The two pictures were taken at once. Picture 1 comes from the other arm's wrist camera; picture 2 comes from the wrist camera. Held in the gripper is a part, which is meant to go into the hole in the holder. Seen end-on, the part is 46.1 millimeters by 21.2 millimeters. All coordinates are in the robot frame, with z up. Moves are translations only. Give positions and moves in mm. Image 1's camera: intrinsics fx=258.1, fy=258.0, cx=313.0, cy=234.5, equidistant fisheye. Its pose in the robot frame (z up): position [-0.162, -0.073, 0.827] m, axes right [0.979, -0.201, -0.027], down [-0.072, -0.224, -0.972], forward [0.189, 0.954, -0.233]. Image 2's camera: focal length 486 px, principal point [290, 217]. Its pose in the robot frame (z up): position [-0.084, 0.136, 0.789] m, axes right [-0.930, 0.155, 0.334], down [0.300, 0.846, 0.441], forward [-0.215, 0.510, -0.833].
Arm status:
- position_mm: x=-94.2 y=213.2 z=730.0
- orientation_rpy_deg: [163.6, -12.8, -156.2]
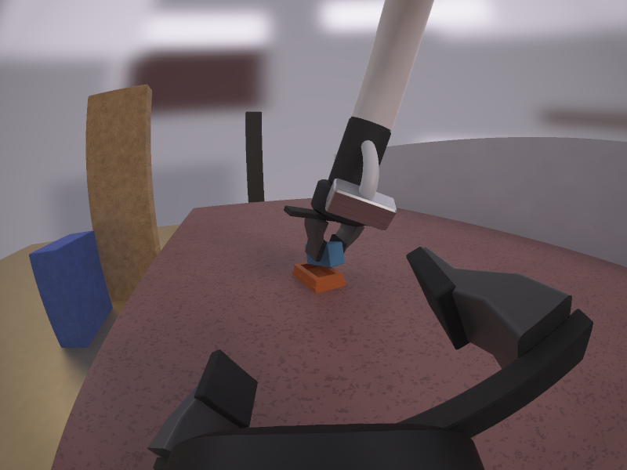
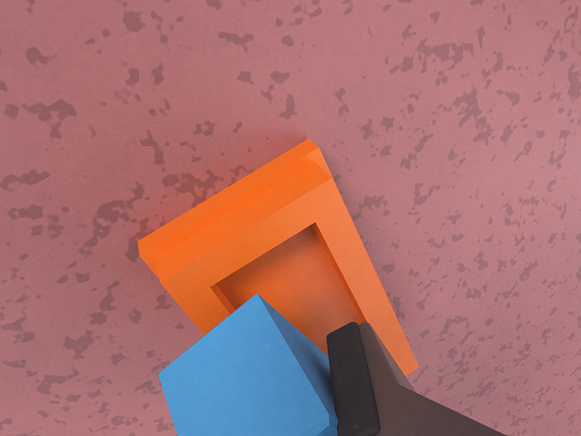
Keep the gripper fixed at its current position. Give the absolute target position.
x=-94.2 y=213.2 z=730.0
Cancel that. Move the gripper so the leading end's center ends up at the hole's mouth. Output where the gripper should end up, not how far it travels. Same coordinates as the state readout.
x=-105.1 y=210.4 z=725.6
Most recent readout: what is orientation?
[163.6, -12.8, -156.2]
